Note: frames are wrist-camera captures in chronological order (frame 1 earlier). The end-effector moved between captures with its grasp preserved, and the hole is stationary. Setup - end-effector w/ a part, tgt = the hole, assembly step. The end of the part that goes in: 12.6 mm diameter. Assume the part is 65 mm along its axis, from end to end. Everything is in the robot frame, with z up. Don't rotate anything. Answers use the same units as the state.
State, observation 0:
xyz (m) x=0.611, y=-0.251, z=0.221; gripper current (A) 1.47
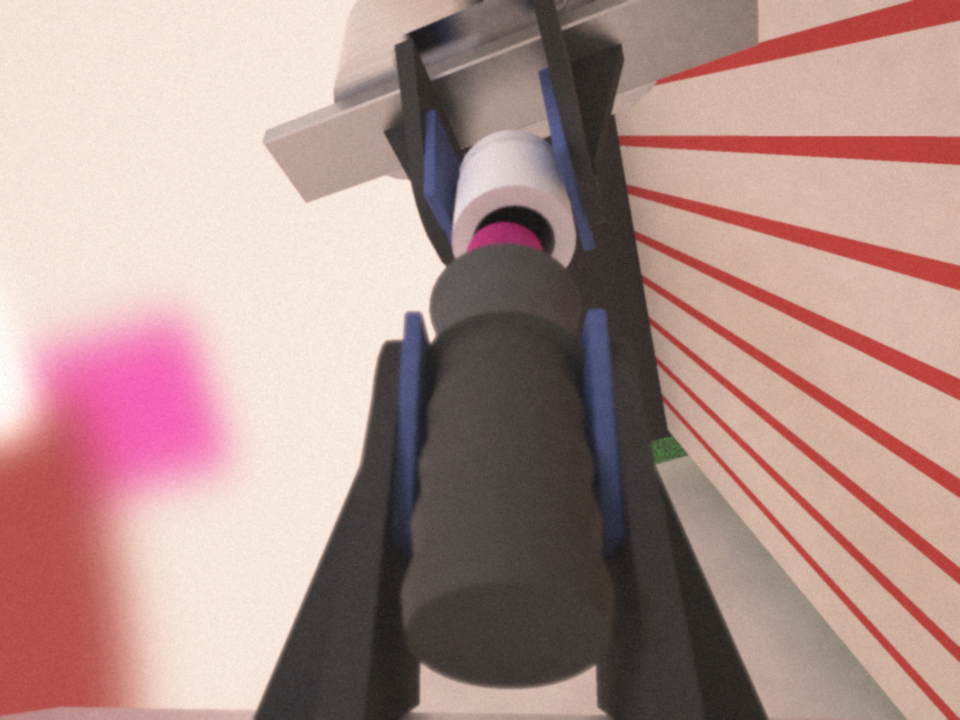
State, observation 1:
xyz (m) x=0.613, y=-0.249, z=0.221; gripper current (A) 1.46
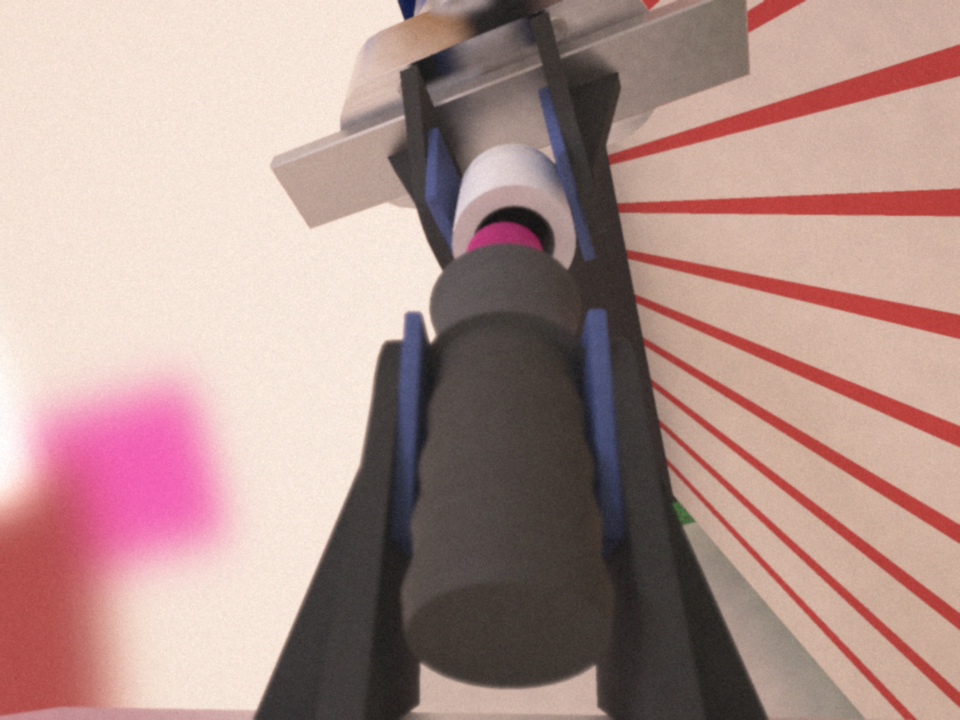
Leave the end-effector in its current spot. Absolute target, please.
x=0.613, y=-0.249, z=0.221
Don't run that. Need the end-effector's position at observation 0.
x=0.611, y=-0.251, z=0.221
